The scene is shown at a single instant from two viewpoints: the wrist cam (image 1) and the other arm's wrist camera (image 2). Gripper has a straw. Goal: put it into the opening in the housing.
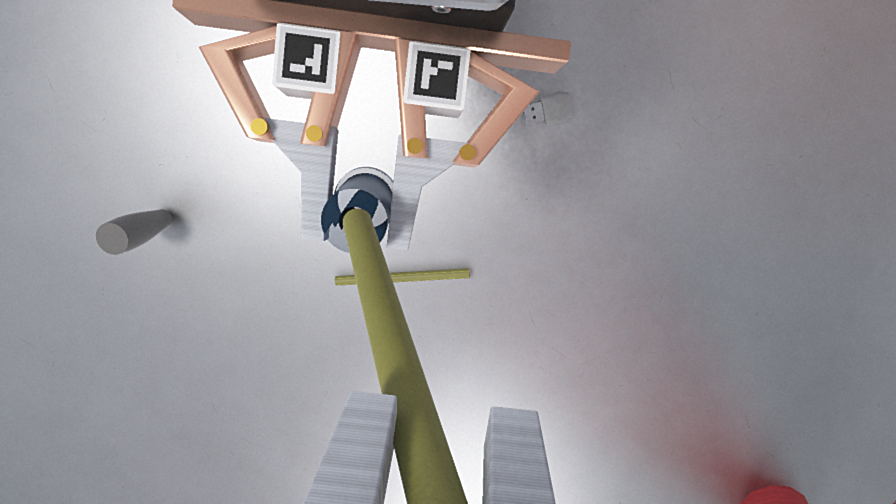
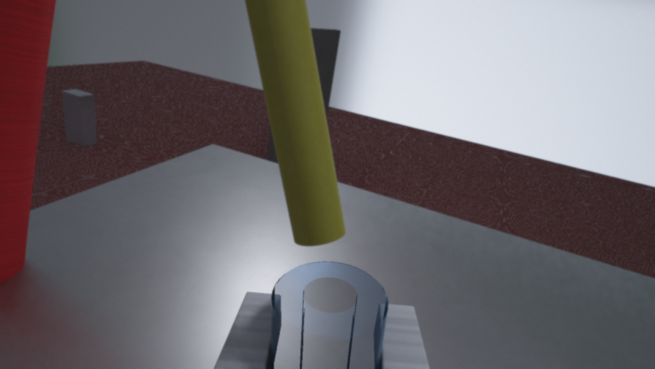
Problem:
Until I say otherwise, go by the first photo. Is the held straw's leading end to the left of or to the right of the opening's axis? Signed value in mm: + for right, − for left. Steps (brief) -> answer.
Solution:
Tip at (357, 221), opening at (354, 222)
Gap along the axis ≈ 12.2 mm
Pushed straight in, it lands at (362, 211)
Its miss has a component of 8.9 px right
Scale that way ≈ 3.72 px/mm
Offset = 8.9 / 3.72 = 2.4 mm
=> 2.4
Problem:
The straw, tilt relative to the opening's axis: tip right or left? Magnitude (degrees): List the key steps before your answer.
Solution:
Tip at (357, 221)
50 mm back along its center line: (391, 341)
If it were straight, that would be at (320, 290)
The difference has a component of 65.8 px right
At about 6.02 px/mm, that's 65.8 / 6.02 = 10.9 mm
Its rear end leans asin(10.9 / 50) = 13° that way, so its tip points left
=> Left, 13 deg
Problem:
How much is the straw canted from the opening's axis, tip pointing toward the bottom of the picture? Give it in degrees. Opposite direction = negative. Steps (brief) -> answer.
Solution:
Tip at (357, 221)
50 mm back along its center line: (391, 341)
If it were straight, that would be at (320, 290)
The difference has a component of 56.7 px toward the bottom of the picture
At about 5.57 px/mm, that's 56.7 / 5.57 = 10.2 mm
Its rear end leans asin(10.2 / 50) = 12° that way, so its tip points toward the top of the picture
=> -12
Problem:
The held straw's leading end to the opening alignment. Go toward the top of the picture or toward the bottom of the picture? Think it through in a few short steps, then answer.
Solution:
Tip at (357, 221), opening at (354, 222)
Gap along the axis ≈ 12.2 mm
Pushed straight in, it lands at (362, 211)
Its miss has a component of 10.3 px toward the top of the picture
Scale that way ≈ 3.63 px/mm
Offset = 10.3 / 3.63 = 2.8 mm
=> Down
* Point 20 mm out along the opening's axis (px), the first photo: (343, 241)
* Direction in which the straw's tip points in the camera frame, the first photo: [-0.26, -0.46, 0.85]
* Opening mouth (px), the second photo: (330, 294)
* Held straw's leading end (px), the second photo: (319, 235)
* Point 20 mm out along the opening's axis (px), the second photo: (339, 174)
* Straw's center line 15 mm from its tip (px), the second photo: (299, 125)
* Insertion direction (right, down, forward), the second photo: [-0.06, 0.91, 0.41]
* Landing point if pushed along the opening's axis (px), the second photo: (315, 306)
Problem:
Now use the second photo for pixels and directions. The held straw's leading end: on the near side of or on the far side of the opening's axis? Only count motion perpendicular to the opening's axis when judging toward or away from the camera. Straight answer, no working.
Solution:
Near side
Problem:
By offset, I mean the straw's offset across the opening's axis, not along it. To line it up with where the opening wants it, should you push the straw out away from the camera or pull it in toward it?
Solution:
Push out
